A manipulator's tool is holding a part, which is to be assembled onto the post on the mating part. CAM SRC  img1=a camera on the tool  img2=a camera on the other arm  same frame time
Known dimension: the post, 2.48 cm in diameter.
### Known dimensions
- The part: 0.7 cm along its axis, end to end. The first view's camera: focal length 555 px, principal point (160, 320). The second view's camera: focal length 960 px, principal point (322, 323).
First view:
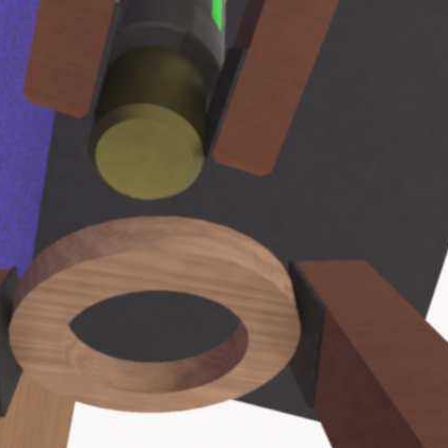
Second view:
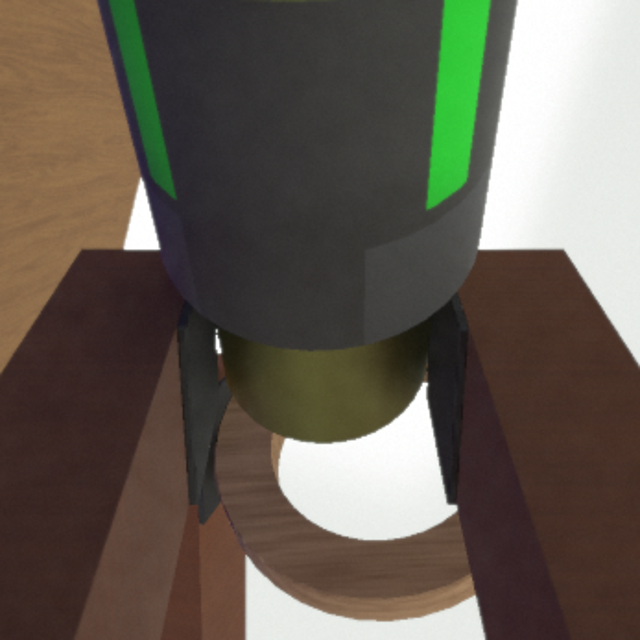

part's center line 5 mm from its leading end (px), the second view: (381, 455)
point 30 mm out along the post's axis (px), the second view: (330, 476)
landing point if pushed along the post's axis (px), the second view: (384, 310)
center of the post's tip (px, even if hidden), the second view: (325, 363)
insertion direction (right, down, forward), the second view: [-0.03, -0.59, -0.81]
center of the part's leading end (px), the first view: (154, 316)
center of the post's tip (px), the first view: (144, 161)
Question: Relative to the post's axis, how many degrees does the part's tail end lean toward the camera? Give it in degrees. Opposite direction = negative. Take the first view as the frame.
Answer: 1
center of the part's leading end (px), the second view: (379, 438)
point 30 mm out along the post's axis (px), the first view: (128, 269)
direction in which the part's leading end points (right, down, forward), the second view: [-0.12, -0.62, -0.78]
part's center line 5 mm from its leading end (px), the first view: (155, 337)
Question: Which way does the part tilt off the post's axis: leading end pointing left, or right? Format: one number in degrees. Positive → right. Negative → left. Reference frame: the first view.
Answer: -6
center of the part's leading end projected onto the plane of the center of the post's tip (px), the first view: (166, 197)
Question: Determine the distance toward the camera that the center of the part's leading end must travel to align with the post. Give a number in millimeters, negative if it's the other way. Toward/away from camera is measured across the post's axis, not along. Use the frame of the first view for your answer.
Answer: 9.2
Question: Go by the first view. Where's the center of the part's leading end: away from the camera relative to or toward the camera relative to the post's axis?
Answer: away
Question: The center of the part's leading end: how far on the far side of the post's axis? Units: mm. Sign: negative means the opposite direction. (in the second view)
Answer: 8.1
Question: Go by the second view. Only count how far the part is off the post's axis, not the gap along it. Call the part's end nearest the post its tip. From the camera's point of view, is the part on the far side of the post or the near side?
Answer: The far side
